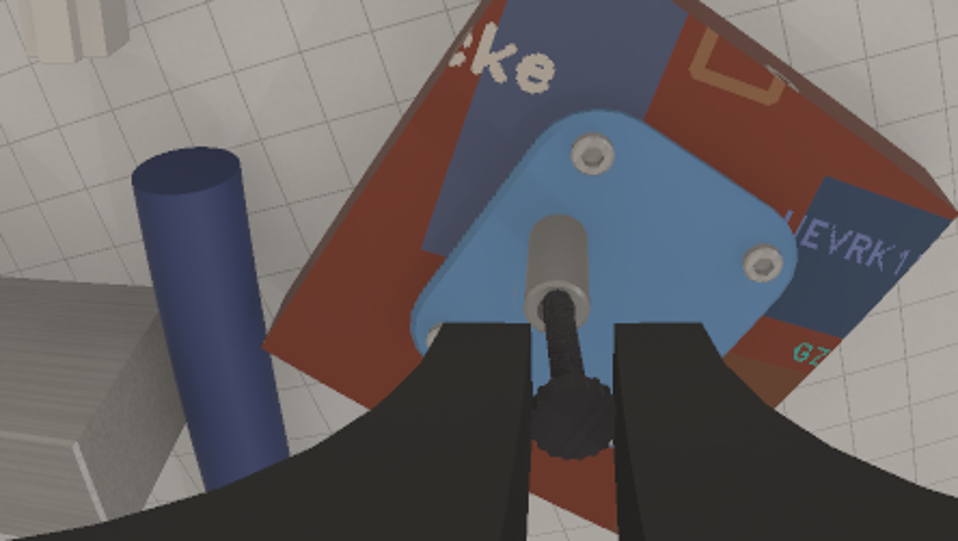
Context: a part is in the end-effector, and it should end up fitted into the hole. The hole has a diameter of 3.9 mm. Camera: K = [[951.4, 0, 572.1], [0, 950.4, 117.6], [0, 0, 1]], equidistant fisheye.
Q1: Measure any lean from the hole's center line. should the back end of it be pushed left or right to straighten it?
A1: left
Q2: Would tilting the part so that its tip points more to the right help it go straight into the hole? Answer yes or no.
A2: yes
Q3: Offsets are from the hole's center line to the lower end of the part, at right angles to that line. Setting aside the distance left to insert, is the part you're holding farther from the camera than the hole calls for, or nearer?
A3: Nearer
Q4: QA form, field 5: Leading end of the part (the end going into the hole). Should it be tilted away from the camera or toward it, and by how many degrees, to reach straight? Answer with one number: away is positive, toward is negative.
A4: -6°
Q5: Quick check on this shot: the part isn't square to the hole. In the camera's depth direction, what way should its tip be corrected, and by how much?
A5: Toward the camera, 6°
